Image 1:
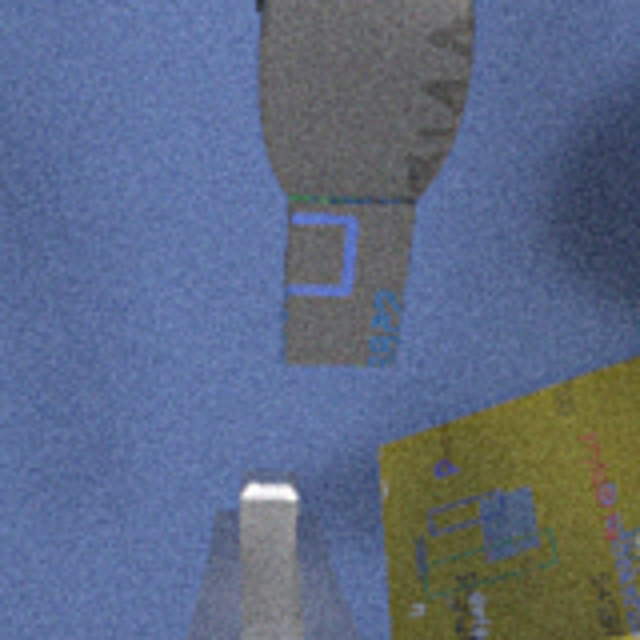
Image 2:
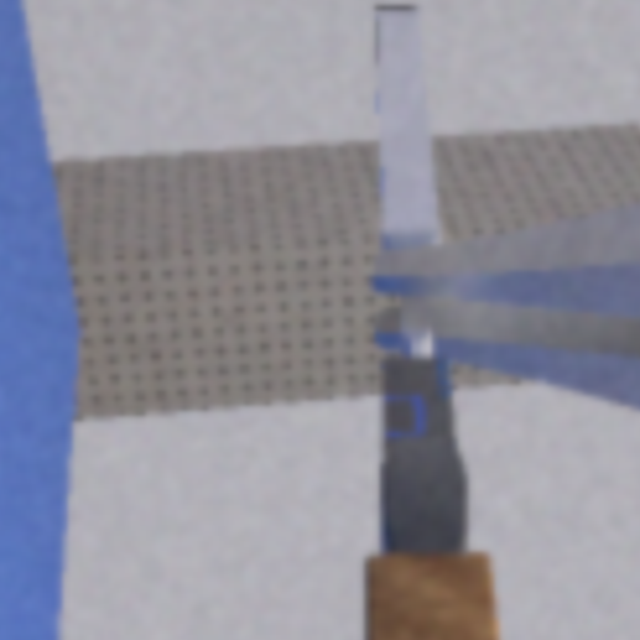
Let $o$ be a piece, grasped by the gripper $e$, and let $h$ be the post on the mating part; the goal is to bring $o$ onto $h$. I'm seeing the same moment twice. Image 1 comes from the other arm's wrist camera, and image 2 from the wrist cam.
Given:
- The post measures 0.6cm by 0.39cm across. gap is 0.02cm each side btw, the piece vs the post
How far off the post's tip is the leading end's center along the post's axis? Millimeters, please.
18.9 mm
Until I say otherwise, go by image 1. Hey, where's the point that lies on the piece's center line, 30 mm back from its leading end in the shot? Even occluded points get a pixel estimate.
(362, 40)
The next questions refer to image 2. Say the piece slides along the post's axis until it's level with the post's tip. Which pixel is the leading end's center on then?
(410, 313)
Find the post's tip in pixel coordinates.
(417, 353)
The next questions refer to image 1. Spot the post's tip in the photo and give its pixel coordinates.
(269, 478)
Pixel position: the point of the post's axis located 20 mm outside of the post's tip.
(274, 334)
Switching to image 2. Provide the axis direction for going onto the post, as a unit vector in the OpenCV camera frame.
[-0.04, -0.66, 0.75]
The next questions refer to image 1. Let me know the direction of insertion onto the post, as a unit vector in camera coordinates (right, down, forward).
[0.01, 0.72, 0.69]
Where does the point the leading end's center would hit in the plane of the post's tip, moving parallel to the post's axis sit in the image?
(326, 473)
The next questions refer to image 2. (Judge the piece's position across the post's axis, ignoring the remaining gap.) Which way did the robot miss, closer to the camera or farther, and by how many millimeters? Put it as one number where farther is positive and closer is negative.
-6.0 mm
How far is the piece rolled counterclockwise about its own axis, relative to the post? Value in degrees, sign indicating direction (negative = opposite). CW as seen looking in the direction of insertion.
0
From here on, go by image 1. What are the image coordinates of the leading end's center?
(337, 338)
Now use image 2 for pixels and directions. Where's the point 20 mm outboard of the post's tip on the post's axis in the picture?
(422, 437)
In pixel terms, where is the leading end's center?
(415, 392)
